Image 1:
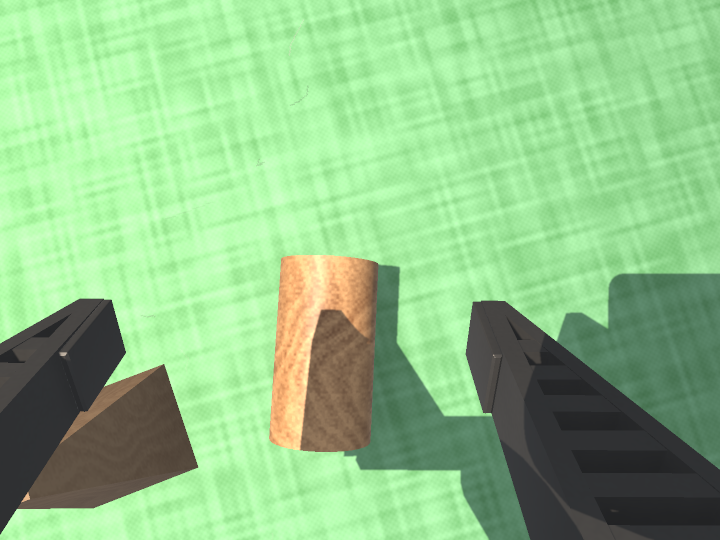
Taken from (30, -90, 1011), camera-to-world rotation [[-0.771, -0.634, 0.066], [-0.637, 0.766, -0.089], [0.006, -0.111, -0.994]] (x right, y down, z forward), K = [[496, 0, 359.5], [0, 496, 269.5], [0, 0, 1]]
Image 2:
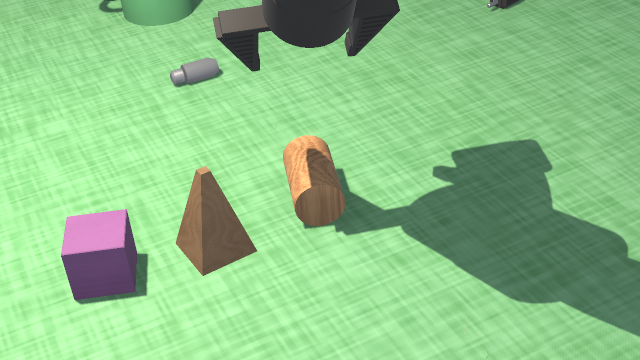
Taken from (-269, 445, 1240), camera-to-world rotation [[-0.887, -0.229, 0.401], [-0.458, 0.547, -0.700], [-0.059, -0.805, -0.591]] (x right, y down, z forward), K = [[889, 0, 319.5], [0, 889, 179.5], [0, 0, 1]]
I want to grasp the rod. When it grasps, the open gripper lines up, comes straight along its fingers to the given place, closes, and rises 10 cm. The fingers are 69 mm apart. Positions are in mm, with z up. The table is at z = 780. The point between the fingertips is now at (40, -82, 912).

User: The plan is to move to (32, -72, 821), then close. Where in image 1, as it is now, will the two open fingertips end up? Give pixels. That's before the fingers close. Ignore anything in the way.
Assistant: (232, 359) and (415, 360)

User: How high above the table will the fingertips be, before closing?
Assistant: 41 mm

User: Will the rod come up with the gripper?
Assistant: No.
